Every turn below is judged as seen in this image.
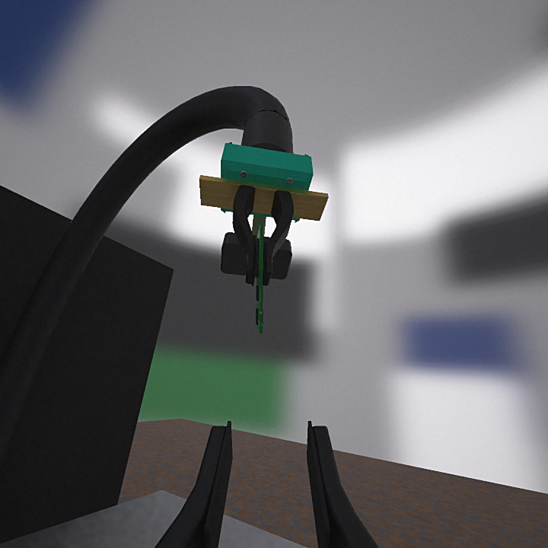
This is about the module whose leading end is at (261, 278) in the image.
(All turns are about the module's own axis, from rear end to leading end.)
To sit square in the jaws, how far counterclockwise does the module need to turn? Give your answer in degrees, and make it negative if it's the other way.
-6
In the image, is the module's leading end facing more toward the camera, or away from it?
toward
